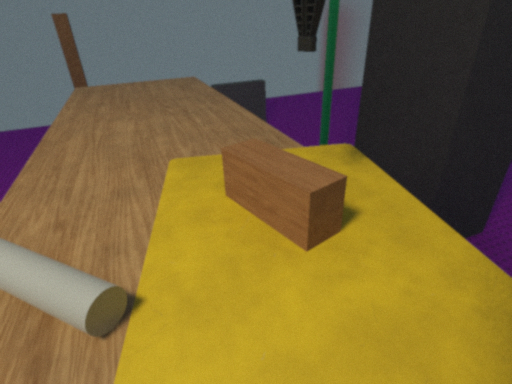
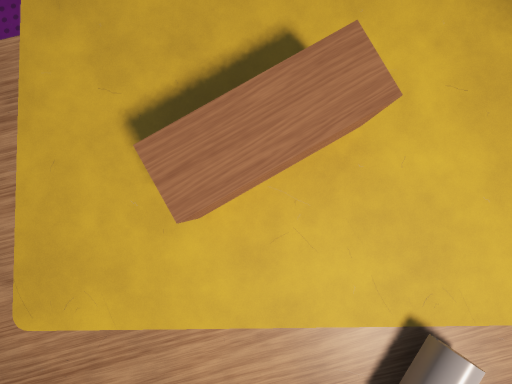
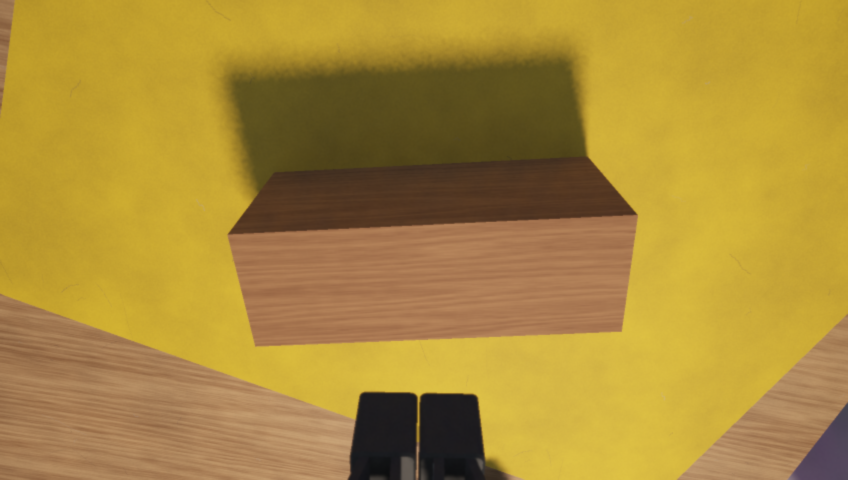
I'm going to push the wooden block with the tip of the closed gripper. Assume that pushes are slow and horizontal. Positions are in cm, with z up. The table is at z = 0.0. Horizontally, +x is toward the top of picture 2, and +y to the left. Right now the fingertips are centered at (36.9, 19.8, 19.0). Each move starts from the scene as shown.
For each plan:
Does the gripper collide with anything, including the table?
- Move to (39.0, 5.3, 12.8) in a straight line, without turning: No
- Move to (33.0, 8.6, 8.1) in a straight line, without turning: No
